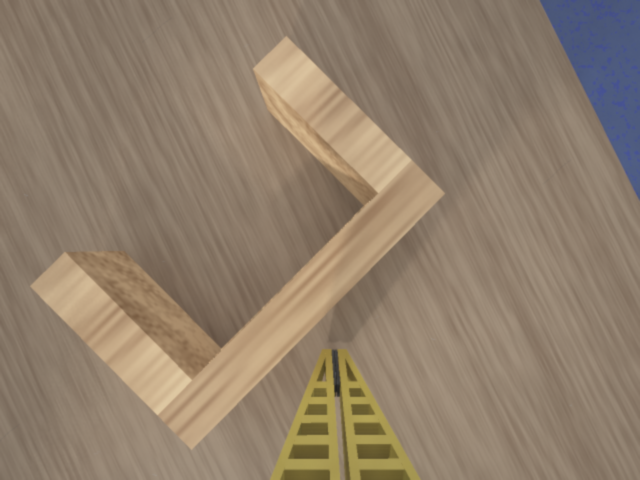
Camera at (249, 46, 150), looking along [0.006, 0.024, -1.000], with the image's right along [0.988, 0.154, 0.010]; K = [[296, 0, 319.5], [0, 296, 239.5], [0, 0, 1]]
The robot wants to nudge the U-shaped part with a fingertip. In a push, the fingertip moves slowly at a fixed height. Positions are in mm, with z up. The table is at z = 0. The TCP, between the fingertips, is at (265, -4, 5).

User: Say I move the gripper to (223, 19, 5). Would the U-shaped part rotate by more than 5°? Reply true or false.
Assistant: true
